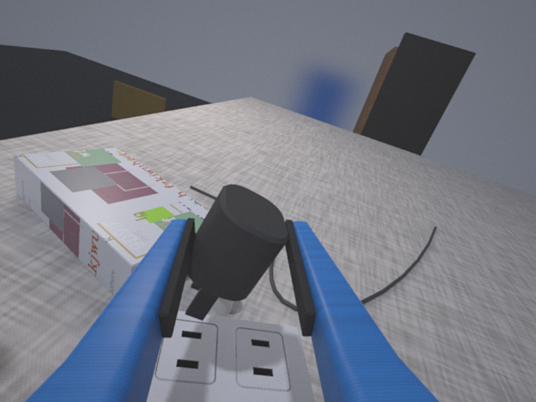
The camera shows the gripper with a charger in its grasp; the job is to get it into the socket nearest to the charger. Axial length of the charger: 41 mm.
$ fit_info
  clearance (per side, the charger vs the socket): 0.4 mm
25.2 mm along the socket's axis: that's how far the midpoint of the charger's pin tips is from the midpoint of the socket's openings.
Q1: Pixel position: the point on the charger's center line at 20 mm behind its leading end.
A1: x=223, y=260
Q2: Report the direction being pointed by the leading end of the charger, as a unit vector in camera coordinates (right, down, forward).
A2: [-0.51, 0.79, 0.34]
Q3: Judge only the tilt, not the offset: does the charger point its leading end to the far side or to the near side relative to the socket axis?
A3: Near side
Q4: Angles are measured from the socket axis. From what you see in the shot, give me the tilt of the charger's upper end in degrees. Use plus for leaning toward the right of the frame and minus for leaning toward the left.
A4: 14.5°
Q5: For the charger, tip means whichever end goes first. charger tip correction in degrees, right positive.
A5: 14.5
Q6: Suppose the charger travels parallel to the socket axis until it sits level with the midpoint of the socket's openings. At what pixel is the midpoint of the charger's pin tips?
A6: x=183, y=350
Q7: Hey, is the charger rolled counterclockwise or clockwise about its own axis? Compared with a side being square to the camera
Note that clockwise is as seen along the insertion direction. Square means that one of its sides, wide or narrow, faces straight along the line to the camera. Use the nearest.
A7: Counterclockwise
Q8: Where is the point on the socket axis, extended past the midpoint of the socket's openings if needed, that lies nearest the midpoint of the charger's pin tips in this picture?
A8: x=202, y=301
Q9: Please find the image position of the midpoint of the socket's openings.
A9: x=189, y=348
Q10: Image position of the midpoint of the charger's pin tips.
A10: x=196, y=302
